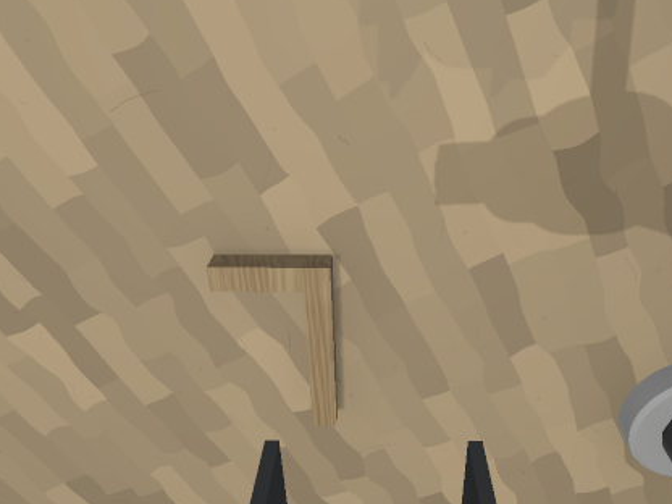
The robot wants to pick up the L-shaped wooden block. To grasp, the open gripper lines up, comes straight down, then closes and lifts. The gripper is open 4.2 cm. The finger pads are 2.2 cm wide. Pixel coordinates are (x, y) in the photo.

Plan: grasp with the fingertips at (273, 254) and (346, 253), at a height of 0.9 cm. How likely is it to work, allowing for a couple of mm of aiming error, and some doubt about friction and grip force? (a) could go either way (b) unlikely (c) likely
b
